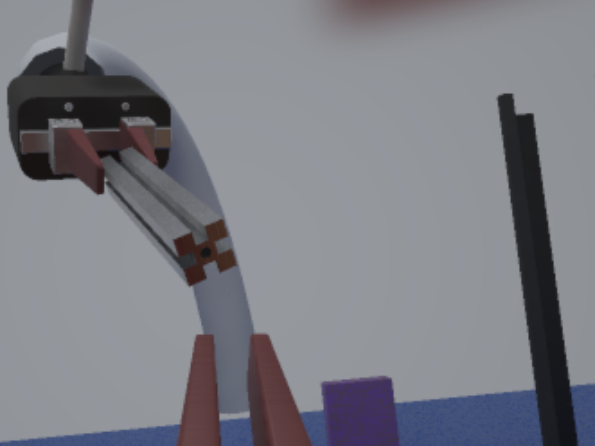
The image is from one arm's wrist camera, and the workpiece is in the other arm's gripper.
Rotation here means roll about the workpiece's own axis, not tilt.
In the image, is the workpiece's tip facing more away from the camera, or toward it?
toward

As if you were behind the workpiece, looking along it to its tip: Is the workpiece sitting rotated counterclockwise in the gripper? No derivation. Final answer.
no
